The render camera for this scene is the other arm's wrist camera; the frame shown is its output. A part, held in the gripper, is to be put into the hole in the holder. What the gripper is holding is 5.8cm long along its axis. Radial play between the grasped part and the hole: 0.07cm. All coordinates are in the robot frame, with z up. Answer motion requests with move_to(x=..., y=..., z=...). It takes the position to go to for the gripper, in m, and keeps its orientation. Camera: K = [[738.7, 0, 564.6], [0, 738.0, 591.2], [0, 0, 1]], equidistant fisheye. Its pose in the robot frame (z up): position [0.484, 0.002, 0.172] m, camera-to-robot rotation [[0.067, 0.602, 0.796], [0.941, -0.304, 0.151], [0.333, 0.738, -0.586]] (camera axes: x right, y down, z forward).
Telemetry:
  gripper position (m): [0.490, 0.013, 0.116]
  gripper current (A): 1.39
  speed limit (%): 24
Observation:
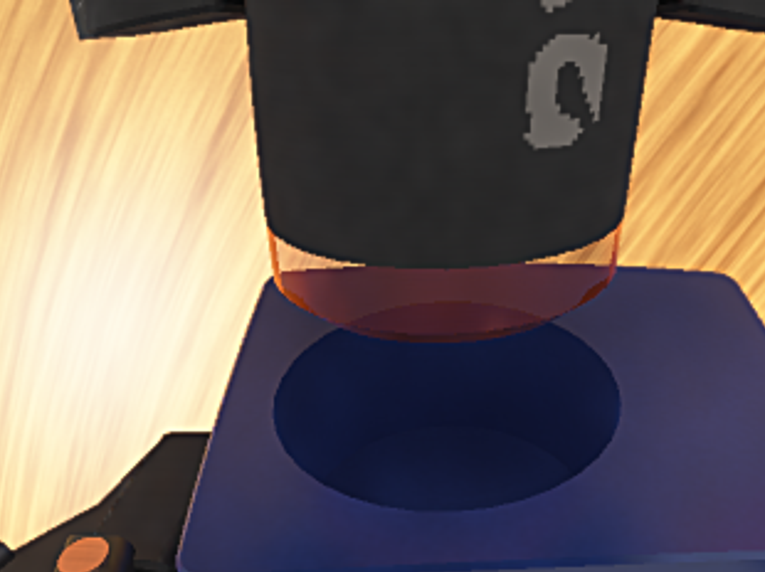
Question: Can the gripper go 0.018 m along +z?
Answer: move_to(x=0.490, y=0.013, z=0.134)
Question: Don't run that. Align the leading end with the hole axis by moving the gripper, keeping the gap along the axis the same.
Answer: move_to(x=0.490, y=0.012, z=0.121)
